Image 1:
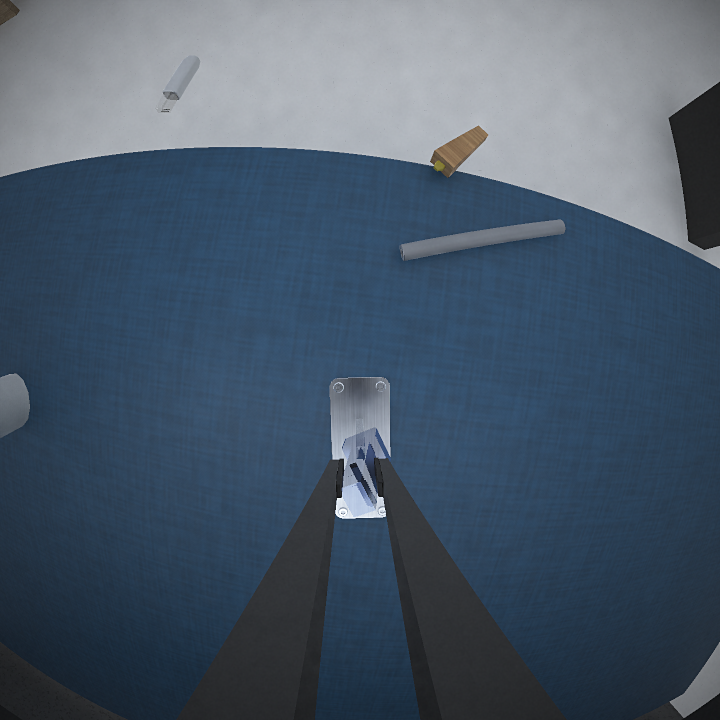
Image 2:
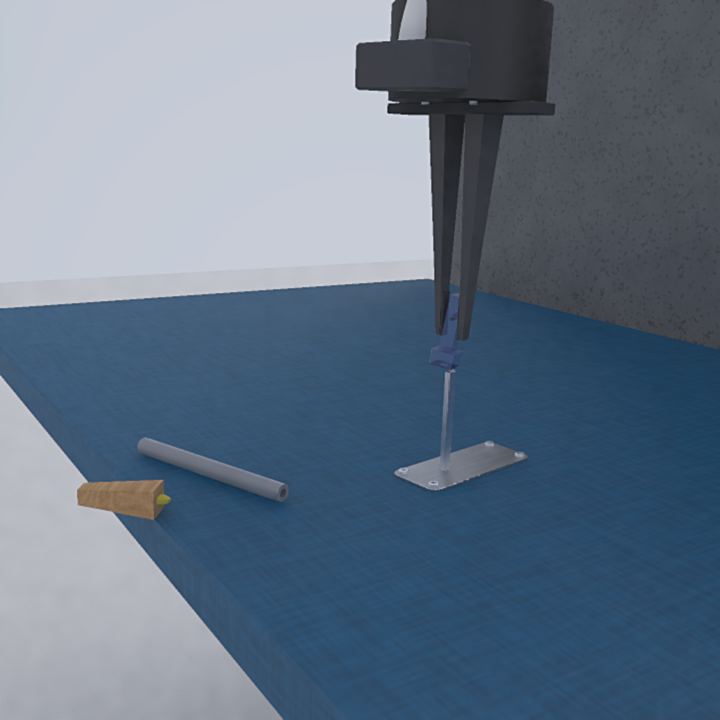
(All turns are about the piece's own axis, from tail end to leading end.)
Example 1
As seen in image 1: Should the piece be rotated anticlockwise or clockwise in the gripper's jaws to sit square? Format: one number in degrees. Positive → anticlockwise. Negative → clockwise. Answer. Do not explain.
-24
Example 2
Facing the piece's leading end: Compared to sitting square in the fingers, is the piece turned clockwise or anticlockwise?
Clockwise
